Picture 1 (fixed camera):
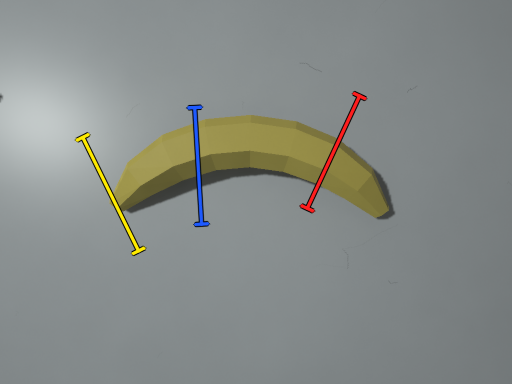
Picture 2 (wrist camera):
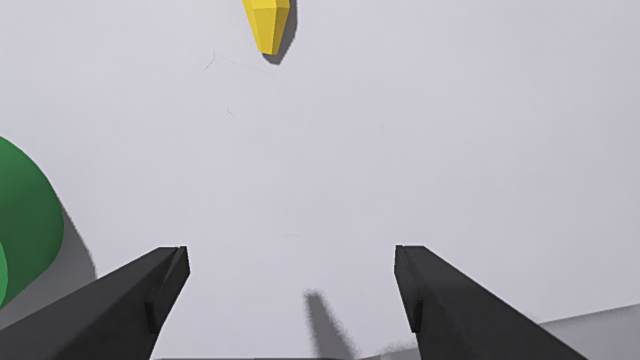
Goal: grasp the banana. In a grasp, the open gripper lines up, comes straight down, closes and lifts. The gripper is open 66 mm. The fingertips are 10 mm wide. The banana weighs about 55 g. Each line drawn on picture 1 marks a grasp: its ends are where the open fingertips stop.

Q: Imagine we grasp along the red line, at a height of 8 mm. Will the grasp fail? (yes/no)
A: no
